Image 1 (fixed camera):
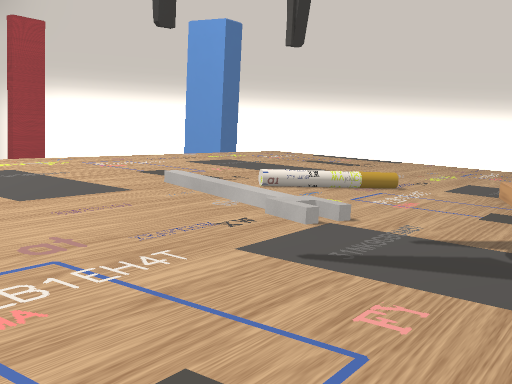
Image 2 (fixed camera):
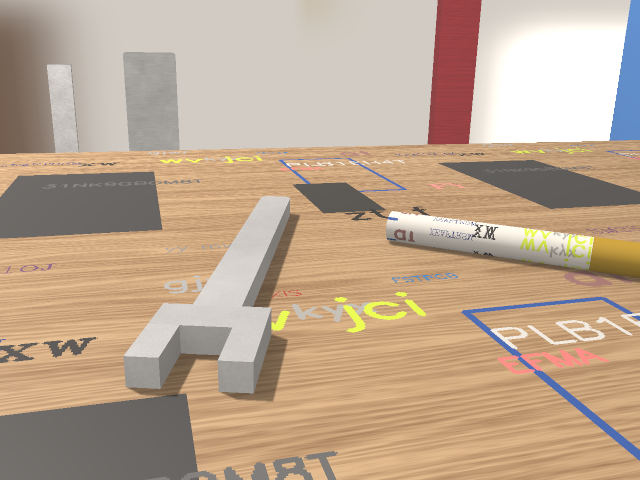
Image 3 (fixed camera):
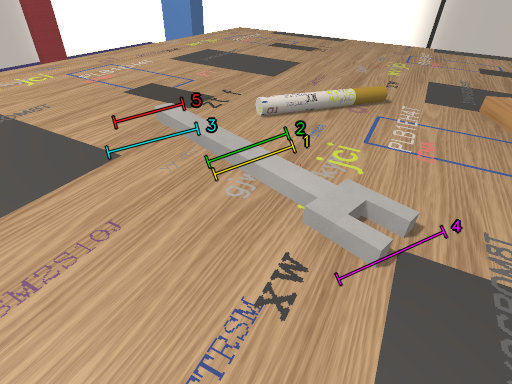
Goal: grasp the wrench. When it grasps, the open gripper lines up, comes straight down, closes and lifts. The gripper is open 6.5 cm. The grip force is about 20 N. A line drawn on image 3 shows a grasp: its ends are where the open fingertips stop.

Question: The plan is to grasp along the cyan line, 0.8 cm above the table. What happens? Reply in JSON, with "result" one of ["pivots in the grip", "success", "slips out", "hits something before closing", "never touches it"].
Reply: {"result": "hits something before closing"}
